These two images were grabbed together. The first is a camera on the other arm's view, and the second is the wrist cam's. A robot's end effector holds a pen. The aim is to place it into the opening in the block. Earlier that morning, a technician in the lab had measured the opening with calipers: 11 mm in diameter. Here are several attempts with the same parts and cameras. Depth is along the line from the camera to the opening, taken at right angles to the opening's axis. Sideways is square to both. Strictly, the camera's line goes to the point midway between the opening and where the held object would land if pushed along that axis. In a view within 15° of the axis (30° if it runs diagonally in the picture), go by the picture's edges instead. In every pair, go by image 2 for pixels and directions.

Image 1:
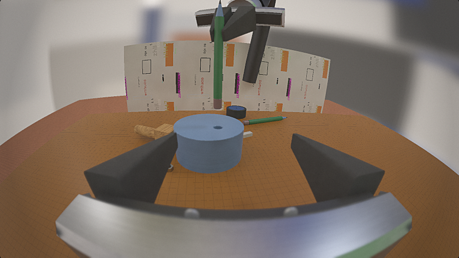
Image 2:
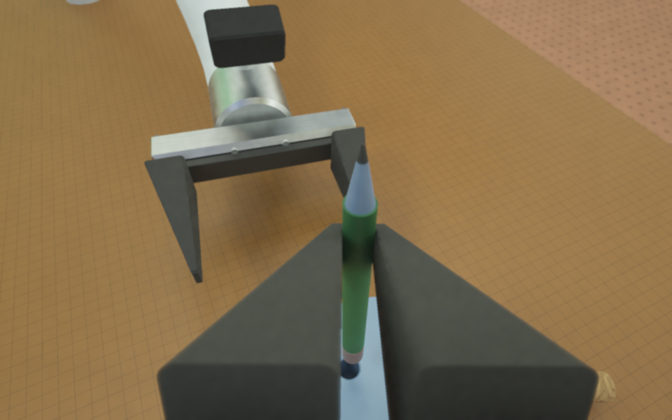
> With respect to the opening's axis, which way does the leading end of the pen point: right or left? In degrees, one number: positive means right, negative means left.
0
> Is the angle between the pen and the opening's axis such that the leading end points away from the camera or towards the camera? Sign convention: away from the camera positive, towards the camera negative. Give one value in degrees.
-3
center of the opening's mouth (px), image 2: (348, 367)
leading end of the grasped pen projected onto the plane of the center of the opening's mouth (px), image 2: (351, 370)

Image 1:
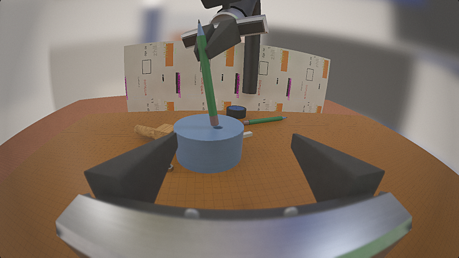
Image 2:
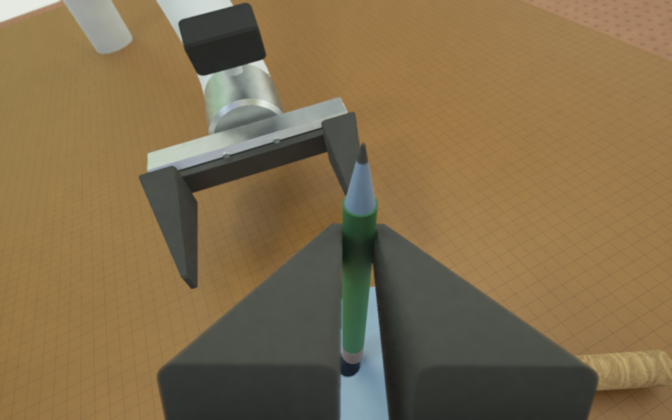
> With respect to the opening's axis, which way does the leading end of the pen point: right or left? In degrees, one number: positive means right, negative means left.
-10
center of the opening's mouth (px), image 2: (348, 364)
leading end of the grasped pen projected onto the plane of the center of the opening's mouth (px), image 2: (353, 357)

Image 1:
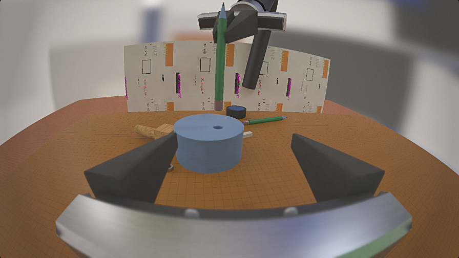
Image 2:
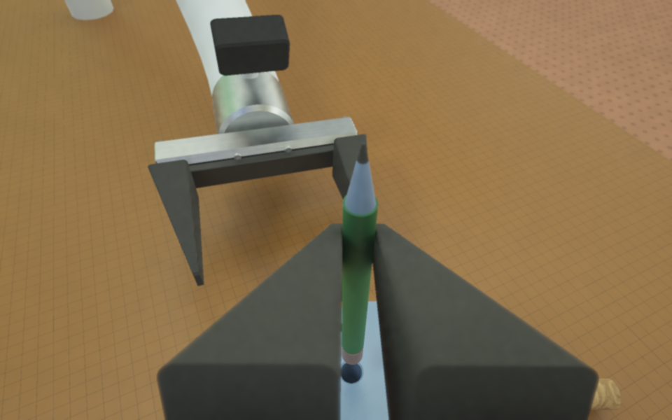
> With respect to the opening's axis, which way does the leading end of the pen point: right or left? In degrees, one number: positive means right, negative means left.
0
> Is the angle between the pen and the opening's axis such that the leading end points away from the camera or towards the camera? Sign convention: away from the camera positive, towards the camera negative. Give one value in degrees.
0
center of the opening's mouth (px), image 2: (351, 371)
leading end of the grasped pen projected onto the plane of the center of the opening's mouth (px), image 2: (351, 371)

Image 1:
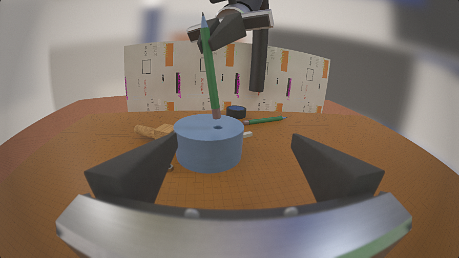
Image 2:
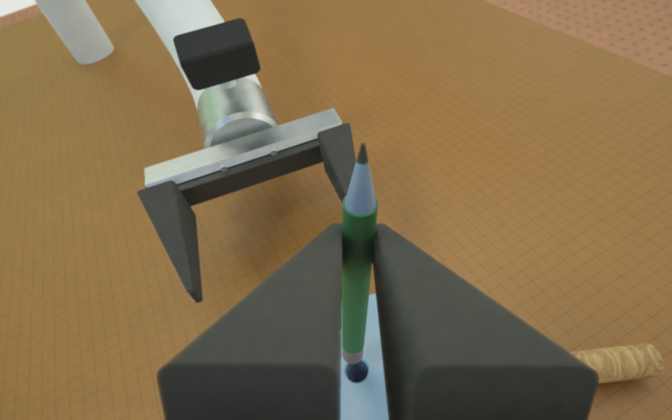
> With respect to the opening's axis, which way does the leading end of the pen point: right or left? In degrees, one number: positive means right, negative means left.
-10
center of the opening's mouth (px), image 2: (356, 370)
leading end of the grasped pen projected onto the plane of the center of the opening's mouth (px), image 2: (356, 363)

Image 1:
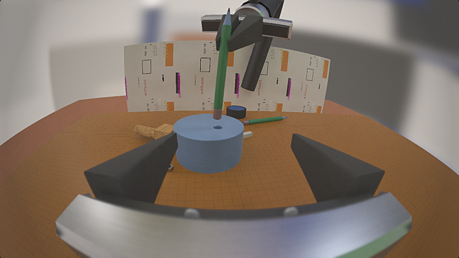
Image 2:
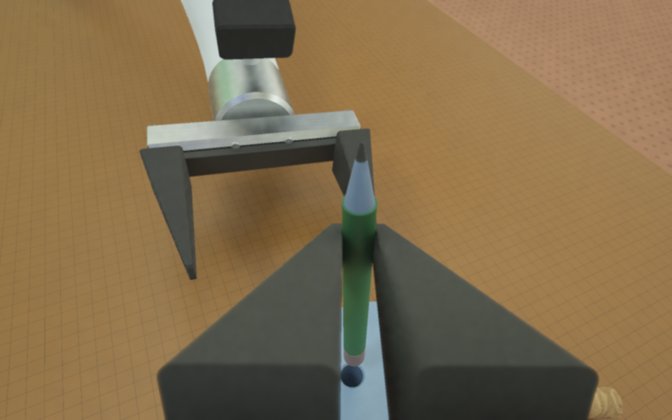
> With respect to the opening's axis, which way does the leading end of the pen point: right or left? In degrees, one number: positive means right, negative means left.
+4
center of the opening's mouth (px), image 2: (352, 375)
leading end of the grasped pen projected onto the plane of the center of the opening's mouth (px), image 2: (352, 366)
